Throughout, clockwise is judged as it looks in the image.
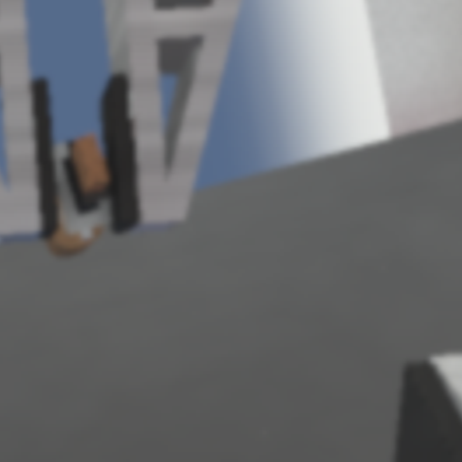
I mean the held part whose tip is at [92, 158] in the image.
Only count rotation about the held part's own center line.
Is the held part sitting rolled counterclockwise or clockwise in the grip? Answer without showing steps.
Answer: Counterclockwise
